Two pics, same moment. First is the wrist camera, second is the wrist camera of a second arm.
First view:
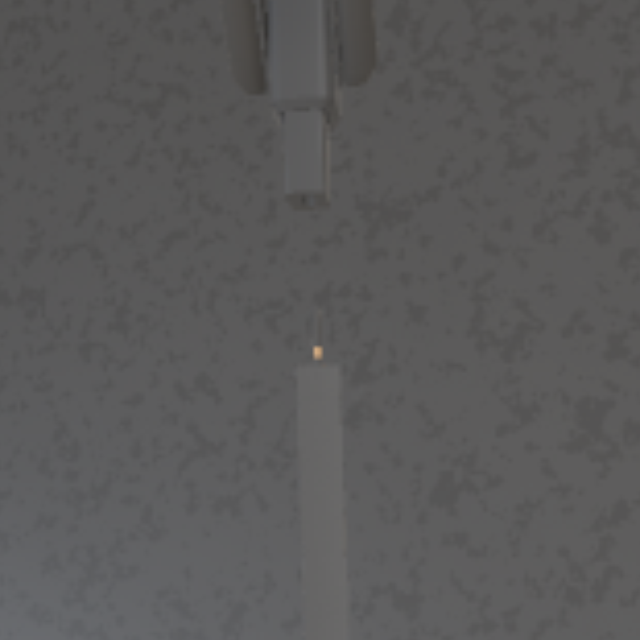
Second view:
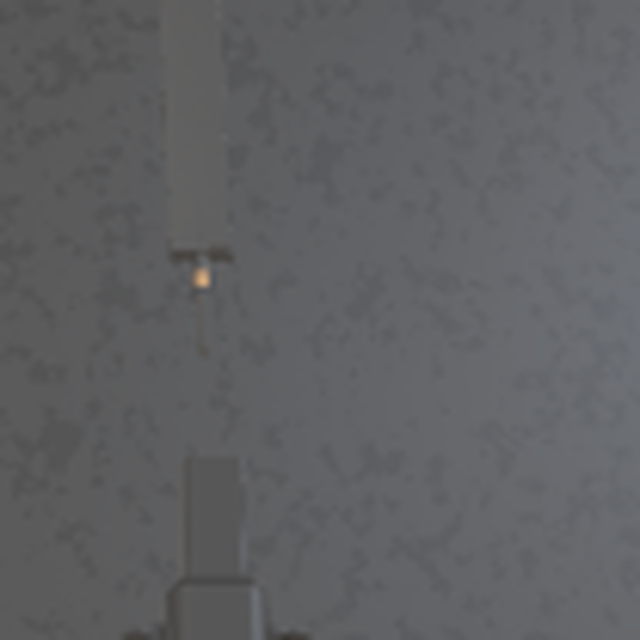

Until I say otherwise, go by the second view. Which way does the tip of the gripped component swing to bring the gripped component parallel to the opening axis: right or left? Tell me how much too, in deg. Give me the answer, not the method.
Left, 1°

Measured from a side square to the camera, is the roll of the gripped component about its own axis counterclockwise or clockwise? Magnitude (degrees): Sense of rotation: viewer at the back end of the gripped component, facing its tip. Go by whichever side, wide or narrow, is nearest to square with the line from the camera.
Can't tell exactly from this view: probably between 29° clockwise and 37° counterclockwise. I'd look again from closer, or from another side.

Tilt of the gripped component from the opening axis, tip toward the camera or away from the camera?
Away

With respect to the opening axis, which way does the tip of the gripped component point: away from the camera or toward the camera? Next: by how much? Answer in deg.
Away, 12°

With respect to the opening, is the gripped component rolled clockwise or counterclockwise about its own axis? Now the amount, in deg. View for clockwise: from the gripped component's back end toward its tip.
Can't tell exactly from this view: somewhere between 61° clockwise and 5° counterclockwise. I'd look again from closer, or from another side.

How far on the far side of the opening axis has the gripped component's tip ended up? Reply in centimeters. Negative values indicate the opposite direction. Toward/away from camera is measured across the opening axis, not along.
0.5

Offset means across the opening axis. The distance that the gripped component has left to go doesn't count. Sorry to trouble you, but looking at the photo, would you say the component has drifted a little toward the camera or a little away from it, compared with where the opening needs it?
away
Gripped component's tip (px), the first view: (316, 309)
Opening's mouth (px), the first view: (308, 201)
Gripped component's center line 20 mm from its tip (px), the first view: (321, 462)
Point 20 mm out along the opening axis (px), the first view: (312, 365)
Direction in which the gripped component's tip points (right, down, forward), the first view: [-0.02, -0.97, 0.23]
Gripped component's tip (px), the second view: (204, 353)
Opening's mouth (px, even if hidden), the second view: (211, 470)
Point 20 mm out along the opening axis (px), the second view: (206, 246)
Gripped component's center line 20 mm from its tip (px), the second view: (195, 130)
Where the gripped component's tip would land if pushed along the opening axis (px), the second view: (207, 488)
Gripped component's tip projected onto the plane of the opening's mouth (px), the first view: (313, 213)
